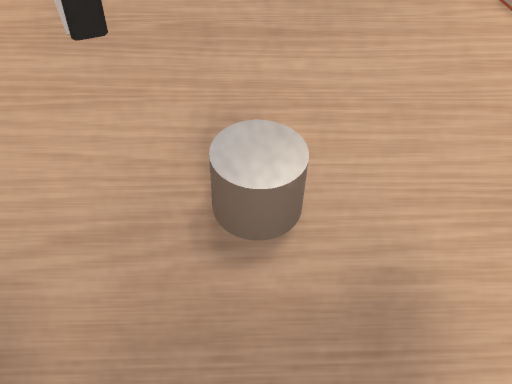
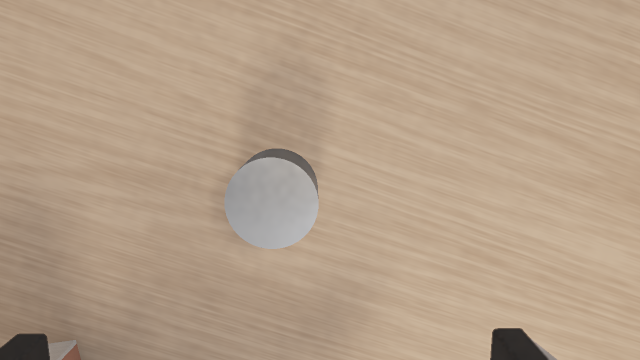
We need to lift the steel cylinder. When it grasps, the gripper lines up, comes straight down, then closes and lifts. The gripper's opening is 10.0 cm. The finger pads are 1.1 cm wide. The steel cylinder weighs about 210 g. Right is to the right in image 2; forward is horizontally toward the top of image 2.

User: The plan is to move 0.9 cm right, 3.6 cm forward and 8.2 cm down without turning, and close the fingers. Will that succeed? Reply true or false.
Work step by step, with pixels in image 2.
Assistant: Open fingertips: (185, 155) and (438, 154)
Their height above the table: 1.5 cm
Way in: clear.
The fingers overlap it by 1.3 cm from their tips.
They only catch its edge, so the first finger pushes it aside.
Answer: false

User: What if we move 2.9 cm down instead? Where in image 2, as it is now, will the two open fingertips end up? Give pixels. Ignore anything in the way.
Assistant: (109, 302) and (451, 298)

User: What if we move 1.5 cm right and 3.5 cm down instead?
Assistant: (167, 293) and (494, 289)
